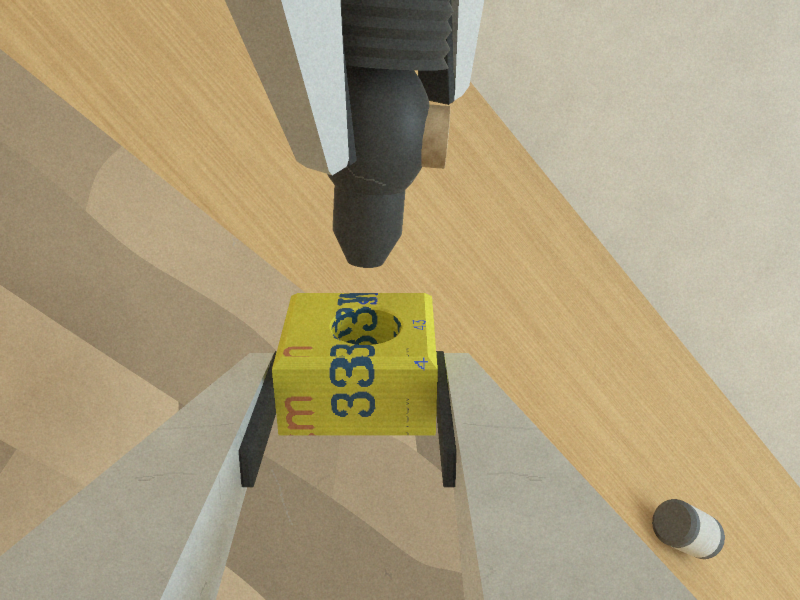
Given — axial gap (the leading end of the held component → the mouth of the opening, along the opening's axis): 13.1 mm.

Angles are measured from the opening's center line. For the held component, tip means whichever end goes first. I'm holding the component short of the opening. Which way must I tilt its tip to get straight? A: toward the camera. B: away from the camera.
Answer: B
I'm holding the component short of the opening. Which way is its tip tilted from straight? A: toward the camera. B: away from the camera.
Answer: A
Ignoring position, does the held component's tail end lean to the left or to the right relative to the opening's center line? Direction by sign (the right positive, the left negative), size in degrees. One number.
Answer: 5
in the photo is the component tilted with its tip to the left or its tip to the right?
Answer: left
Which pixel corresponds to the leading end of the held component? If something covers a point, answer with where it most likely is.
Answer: [365, 261]
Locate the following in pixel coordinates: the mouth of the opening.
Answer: [366, 325]
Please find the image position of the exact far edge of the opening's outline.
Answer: [366, 307]
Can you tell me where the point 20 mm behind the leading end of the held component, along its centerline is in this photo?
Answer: [372, 148]
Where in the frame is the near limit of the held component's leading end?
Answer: [365, 267]
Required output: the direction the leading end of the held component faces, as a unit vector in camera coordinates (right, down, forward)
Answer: [-0.08, 0.93, 0.36]
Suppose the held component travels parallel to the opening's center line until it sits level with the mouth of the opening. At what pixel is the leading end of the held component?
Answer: [366, 325]
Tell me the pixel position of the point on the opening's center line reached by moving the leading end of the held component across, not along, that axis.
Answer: [364, 261]
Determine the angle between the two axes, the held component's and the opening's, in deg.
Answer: 8
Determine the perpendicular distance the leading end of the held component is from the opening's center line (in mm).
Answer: 0.1
